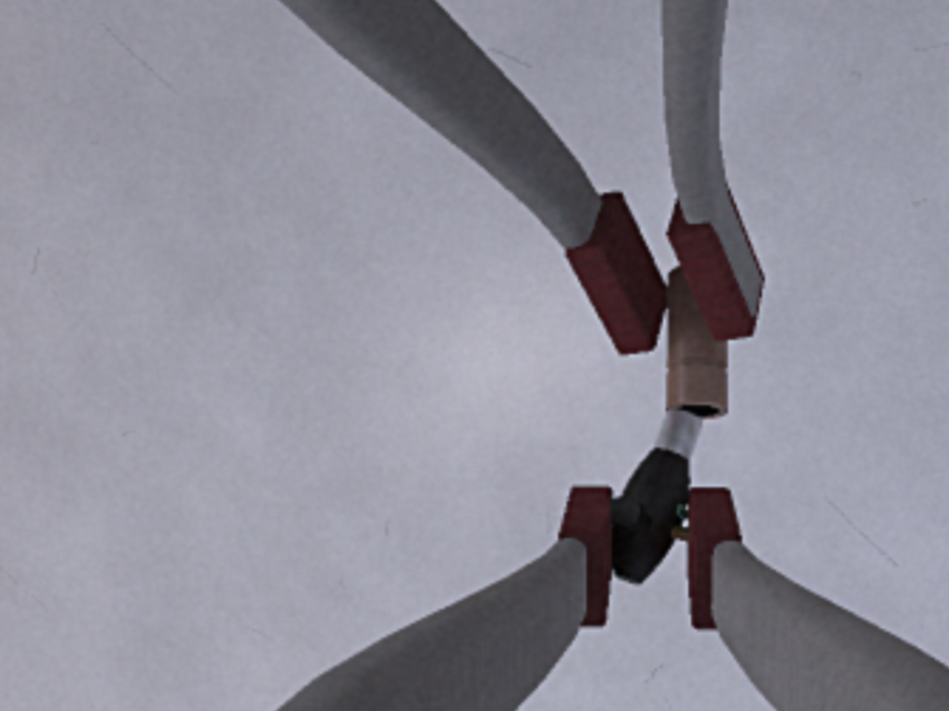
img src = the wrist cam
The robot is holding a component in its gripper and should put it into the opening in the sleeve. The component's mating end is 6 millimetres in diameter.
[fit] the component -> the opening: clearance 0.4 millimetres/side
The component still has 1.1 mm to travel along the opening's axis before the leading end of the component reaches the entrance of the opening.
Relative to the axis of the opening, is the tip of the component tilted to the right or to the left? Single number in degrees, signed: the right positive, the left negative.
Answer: 18
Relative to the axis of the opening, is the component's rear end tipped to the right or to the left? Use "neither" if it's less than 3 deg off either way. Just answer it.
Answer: left
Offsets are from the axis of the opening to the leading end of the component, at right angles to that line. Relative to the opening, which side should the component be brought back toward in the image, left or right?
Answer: Right
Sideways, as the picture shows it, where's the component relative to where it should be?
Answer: Too far left
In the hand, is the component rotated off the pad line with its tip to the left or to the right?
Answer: right
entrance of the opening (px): (697, 411)
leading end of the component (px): (684, 417)
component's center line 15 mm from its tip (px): (652, 506)
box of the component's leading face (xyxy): [666, 408, 703, 425]
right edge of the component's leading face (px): (703, 423)
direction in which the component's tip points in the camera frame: [0.33, -0.89, 0.31]
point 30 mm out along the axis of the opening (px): (697, 606)
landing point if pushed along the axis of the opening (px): (684, 410)
